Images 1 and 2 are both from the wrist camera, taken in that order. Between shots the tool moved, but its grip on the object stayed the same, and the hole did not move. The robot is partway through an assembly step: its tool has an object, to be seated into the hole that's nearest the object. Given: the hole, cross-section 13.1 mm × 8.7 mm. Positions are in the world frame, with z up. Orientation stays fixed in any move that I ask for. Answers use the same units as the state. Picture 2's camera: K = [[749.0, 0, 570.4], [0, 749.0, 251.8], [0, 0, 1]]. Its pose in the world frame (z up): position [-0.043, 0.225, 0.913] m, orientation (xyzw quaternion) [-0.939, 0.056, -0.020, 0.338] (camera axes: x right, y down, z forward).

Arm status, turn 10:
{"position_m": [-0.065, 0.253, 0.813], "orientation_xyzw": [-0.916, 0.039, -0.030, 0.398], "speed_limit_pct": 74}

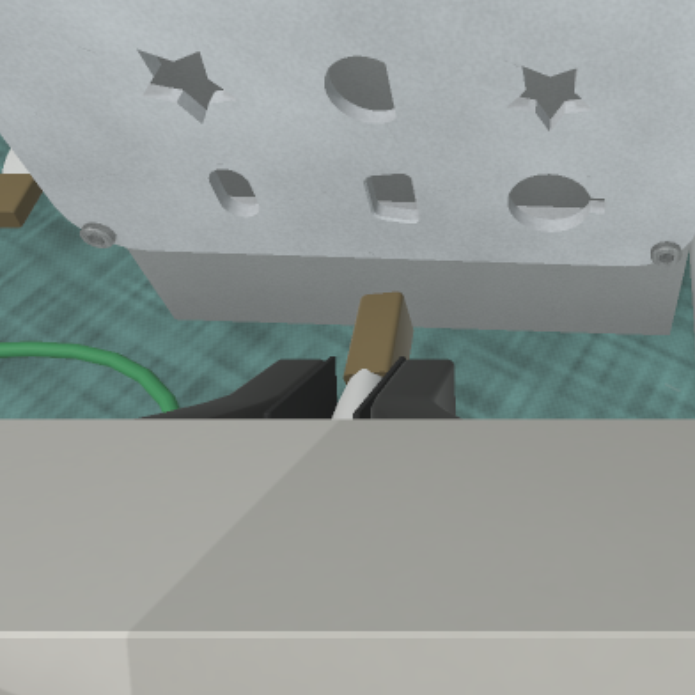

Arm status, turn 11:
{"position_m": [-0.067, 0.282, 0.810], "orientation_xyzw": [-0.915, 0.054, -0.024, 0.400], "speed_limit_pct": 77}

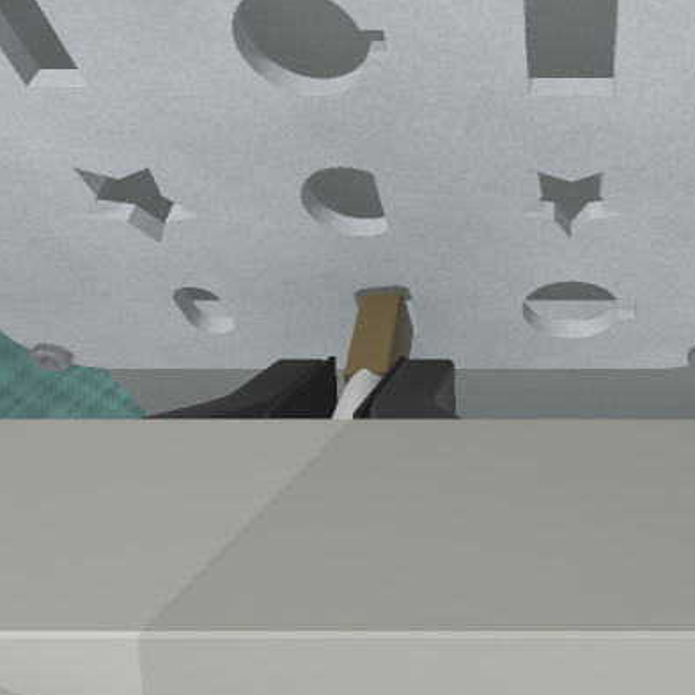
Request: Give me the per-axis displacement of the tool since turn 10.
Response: [-0.002, 0.029, -0.003]
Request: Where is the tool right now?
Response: [-0.067, 0.282, 0.810]
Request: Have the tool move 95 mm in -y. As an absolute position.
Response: [-0.067, 0.187, 0.810]
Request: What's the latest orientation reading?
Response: [-0.915, 0.054, -0.024, 0.400]
